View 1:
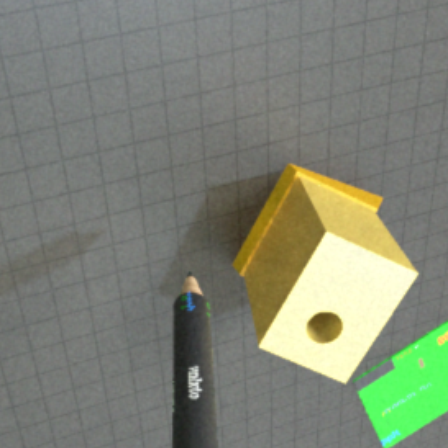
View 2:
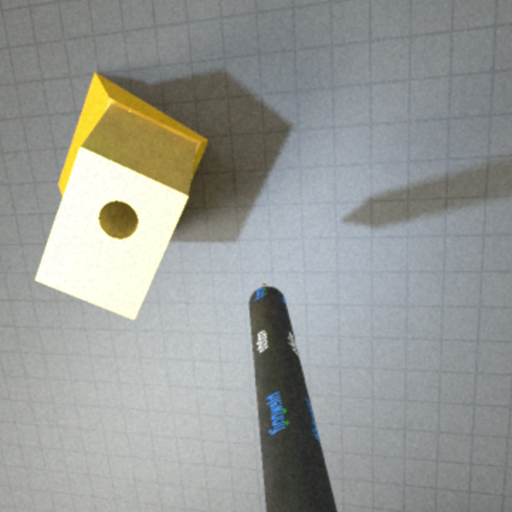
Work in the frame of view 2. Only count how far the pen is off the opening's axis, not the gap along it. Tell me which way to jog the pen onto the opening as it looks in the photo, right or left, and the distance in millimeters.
Left, 39 millimeters
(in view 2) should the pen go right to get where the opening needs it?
no
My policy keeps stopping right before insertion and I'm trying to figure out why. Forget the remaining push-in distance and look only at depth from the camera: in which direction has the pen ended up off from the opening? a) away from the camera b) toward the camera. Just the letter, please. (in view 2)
a
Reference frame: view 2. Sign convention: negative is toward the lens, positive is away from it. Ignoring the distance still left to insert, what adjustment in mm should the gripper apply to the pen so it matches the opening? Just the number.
-12
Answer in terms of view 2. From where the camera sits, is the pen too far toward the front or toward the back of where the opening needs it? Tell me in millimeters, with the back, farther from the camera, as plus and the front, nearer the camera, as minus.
+12 mm
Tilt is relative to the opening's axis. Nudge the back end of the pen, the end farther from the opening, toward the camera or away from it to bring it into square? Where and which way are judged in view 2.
Away from it
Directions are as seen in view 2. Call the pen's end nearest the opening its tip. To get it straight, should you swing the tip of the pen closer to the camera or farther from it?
closer
